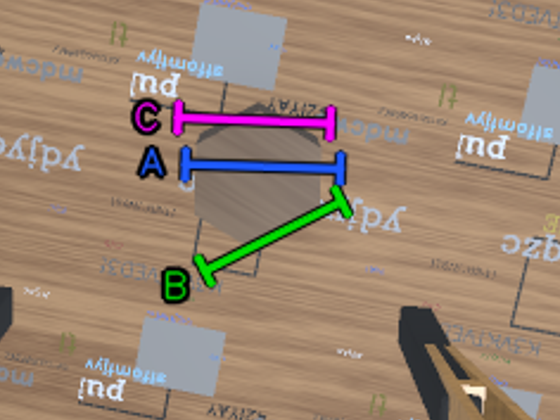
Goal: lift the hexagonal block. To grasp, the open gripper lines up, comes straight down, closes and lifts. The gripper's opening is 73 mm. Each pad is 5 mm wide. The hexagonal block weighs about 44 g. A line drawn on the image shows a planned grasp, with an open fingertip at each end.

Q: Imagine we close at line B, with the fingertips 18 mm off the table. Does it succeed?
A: No
